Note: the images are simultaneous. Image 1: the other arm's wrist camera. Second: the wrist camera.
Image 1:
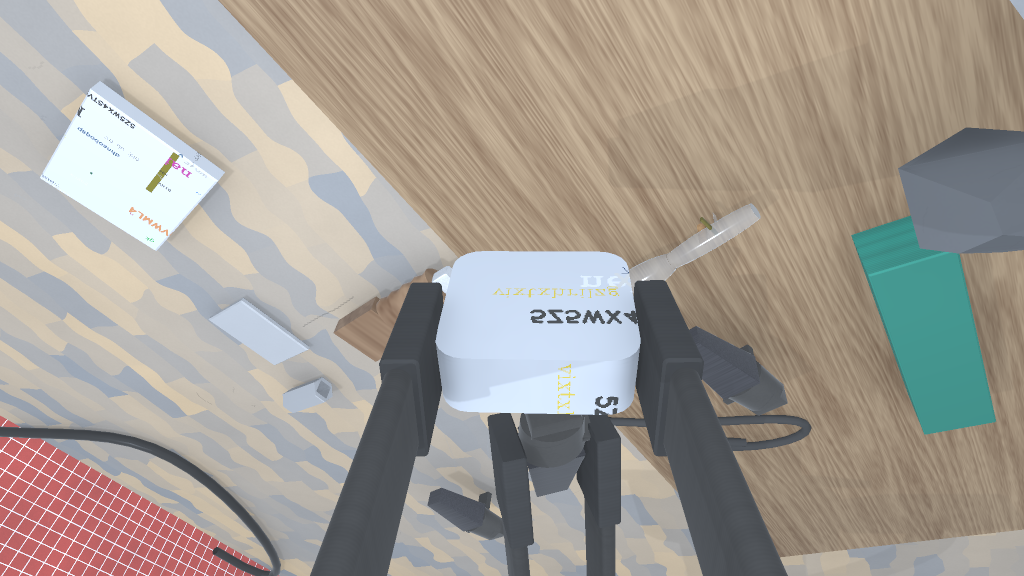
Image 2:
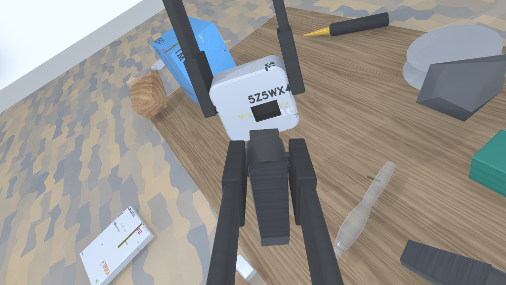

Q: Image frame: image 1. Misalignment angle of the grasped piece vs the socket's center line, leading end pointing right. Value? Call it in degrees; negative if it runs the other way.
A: 1
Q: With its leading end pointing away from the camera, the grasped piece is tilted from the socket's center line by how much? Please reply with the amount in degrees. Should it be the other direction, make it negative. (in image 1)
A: -16
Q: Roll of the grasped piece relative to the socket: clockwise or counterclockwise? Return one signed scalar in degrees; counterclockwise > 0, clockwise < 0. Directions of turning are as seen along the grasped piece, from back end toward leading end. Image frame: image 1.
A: -16
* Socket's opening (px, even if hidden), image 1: [560, 345]
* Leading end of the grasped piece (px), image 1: [552, 407]
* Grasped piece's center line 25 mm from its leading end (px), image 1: [550, 447]
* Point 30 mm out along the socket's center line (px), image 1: [558, 431]
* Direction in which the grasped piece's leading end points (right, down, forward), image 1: [-0.03, -0.62, -0.79]
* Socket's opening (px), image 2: [266, 111]
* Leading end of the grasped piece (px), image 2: [263, 135]
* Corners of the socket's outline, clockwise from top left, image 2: [251, 107], [276, 100], [280, 114], [256, 121]
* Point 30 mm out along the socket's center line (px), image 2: [267, 145]
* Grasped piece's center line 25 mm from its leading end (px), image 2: [268, 180]
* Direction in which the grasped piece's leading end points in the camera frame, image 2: [-0.06, -0.78, 0.62]
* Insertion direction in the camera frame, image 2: [0.01, -0.59, 0.80]
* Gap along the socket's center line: 21.0 mm
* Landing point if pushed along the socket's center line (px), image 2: [263, 112]
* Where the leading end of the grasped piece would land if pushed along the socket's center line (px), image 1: [553, 345]
